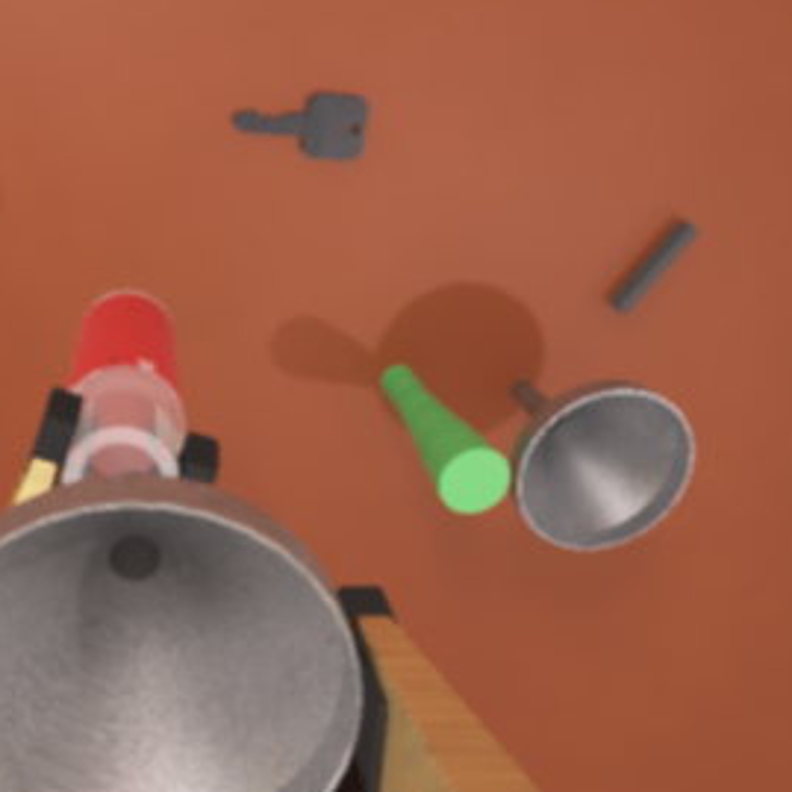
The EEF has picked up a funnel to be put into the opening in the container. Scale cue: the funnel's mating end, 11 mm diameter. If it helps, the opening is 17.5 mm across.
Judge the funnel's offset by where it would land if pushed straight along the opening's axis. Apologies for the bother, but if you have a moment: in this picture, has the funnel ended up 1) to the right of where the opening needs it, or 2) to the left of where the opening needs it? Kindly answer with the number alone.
1
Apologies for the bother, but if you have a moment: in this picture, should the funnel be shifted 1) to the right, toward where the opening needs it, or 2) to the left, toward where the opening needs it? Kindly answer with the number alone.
2
